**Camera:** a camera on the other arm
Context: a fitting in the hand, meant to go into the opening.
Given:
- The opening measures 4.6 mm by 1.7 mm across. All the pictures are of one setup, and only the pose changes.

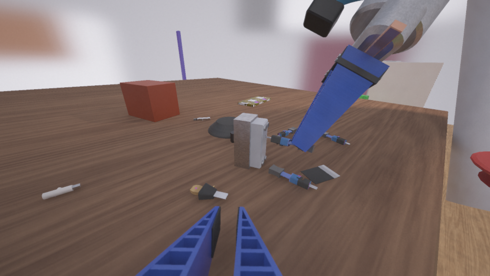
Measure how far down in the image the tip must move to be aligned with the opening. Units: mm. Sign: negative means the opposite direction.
-1.5

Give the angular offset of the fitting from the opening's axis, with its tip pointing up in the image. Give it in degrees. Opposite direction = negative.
5
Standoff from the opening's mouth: 0.8 mm

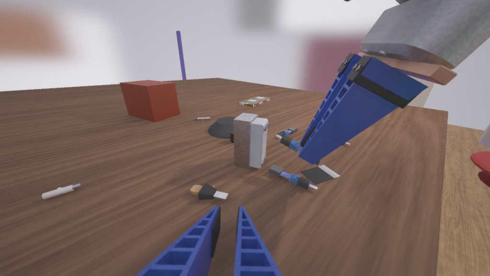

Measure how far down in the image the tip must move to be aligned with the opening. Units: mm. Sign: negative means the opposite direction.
2.2

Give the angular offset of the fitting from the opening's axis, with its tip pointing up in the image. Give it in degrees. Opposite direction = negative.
20
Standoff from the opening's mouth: 12.7 mm

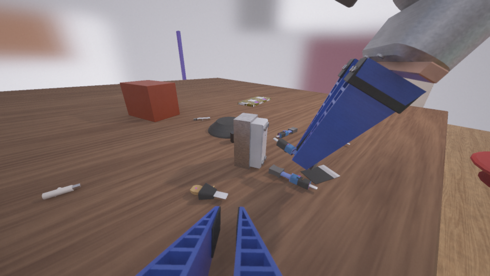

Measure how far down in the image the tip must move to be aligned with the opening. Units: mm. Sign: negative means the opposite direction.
-1.8

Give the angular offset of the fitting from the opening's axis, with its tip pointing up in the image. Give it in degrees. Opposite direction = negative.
22
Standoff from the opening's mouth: 10.3 mm
